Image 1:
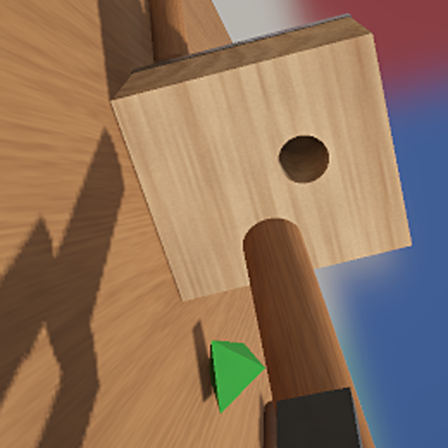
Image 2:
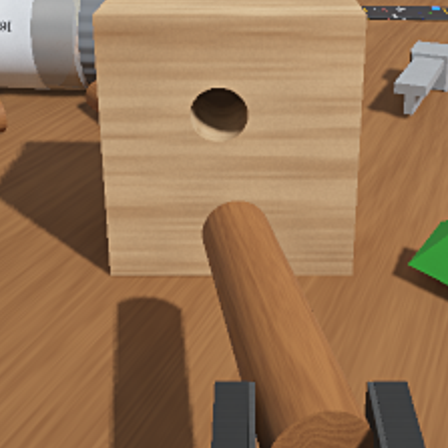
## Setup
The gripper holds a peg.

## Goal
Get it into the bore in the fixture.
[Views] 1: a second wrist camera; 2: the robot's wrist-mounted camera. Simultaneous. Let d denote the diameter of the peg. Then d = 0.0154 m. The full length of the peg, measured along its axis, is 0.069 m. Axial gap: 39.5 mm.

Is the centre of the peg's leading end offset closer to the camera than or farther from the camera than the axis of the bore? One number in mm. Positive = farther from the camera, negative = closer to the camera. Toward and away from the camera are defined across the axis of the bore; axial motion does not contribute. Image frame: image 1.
5.8

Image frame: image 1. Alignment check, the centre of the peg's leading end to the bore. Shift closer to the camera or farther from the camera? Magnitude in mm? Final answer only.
5.8 mm closer

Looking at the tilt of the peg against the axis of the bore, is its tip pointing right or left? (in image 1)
left

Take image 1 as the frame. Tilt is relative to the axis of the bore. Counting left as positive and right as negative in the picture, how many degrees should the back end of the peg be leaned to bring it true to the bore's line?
5°

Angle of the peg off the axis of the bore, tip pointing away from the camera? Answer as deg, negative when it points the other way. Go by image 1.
-10

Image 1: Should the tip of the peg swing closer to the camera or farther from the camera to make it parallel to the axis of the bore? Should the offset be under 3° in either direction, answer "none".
farther
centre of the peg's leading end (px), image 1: (272, 243)
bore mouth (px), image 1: (303, 159)
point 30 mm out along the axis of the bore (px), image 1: (314, 198)
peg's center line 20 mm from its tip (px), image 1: (286, 296)
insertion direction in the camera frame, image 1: [-0.05, -0.36, 0.93]
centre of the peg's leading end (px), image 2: (235, 232)
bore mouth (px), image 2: (219, 115)
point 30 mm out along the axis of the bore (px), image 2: (214, 161)
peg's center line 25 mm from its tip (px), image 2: (257, 289)
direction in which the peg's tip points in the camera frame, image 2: [-0.18, -0.25, 0.95]
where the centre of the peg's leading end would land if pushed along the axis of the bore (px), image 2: (237, 158)
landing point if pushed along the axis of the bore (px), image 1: (266, 184)
